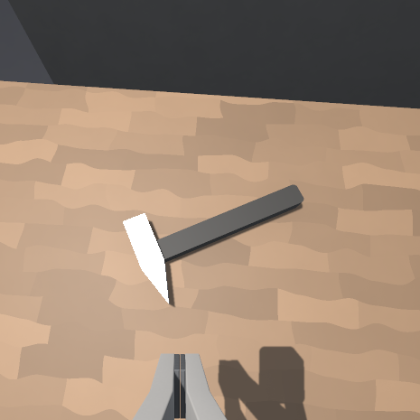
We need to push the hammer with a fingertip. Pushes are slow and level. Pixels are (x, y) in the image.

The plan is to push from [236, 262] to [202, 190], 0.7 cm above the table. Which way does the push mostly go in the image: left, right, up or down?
up

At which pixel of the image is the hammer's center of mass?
[157, 249]

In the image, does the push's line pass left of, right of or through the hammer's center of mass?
Right of it

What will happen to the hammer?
It slides, and turns counterclockwise by about 45° (seen from above).
